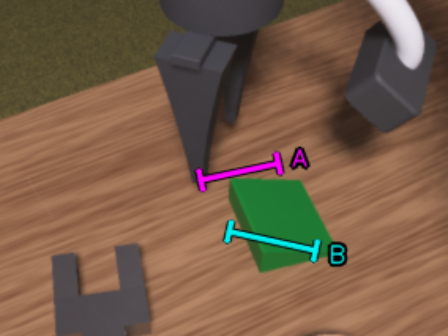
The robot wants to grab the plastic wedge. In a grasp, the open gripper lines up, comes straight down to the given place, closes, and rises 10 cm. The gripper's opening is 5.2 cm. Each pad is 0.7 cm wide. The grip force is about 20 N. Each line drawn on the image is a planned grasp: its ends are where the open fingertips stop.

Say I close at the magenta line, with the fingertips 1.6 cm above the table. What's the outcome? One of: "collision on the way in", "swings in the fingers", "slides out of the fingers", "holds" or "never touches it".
never touches it
